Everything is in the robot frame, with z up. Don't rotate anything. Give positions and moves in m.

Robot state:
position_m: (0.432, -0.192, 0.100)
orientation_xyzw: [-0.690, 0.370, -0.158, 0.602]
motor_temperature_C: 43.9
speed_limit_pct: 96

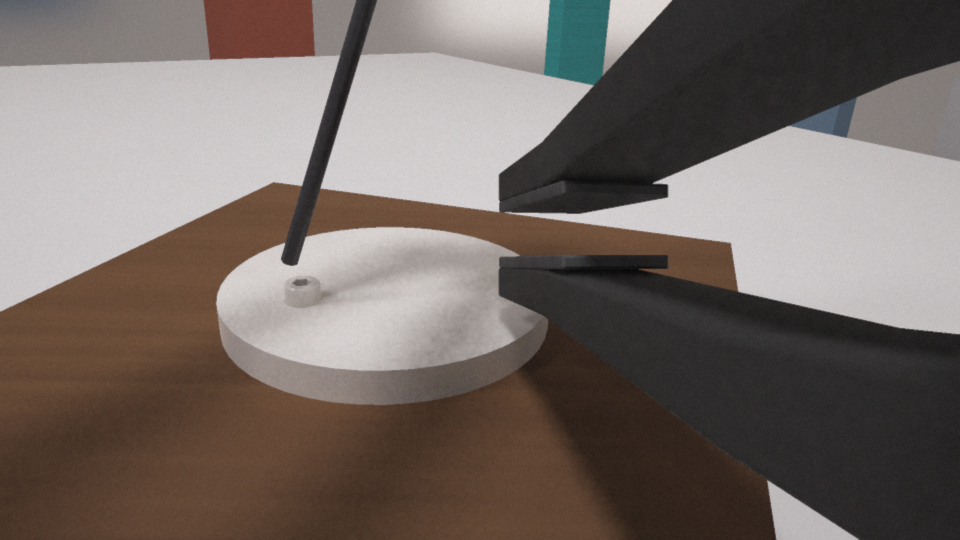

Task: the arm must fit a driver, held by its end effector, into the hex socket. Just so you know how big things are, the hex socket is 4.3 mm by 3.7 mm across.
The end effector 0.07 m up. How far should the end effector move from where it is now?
(0.000, 0.000, 0.070)
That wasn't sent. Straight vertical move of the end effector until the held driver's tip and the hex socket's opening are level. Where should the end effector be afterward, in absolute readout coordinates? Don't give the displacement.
(0.432, -0.192, 0.094)
